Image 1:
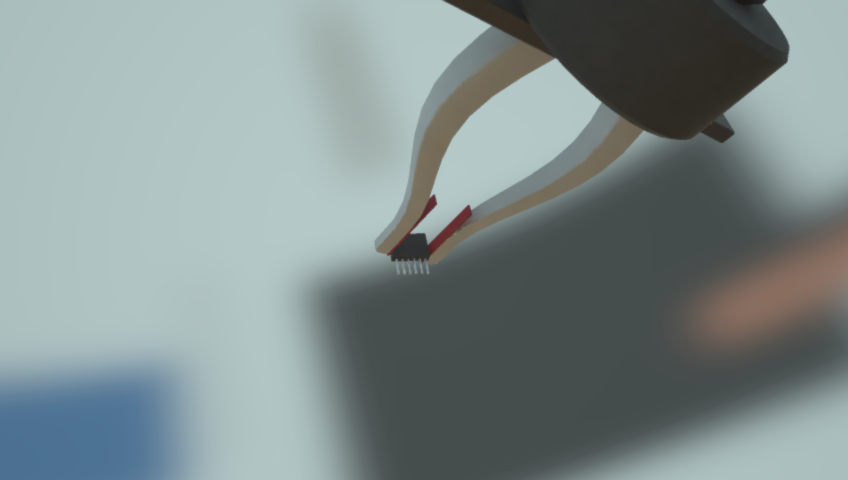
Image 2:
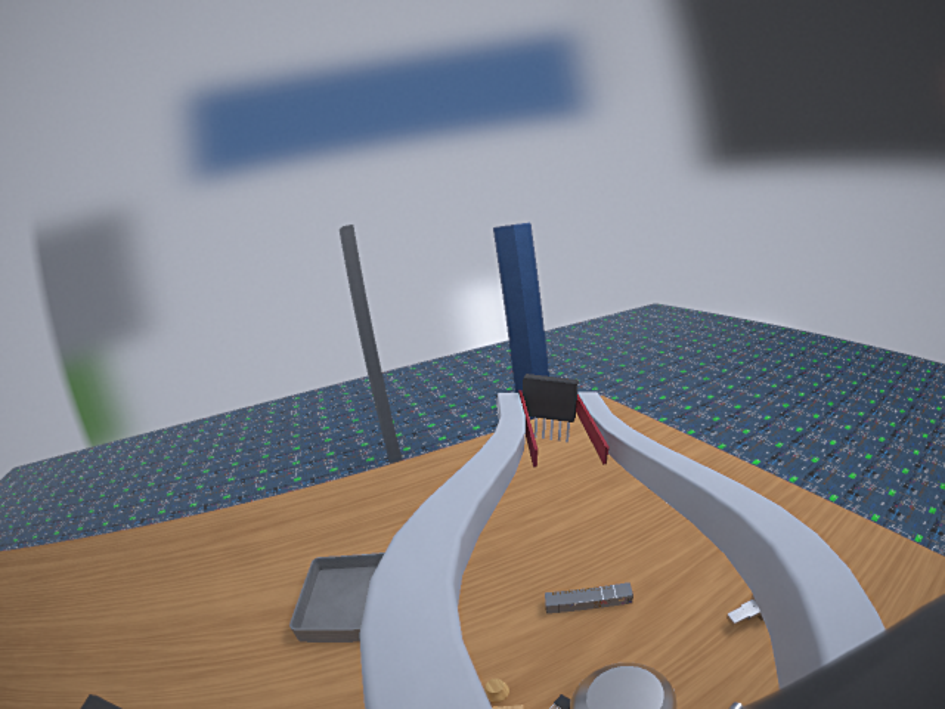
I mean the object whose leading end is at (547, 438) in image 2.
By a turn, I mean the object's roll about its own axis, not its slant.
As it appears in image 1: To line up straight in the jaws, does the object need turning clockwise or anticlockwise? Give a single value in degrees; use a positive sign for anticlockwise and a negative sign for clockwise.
-21
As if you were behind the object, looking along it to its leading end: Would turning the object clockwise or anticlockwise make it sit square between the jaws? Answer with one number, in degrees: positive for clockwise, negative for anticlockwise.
-21
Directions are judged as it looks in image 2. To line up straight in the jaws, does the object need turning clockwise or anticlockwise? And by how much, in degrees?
Anticlockwise, 21°
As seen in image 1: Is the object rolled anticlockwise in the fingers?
Yes
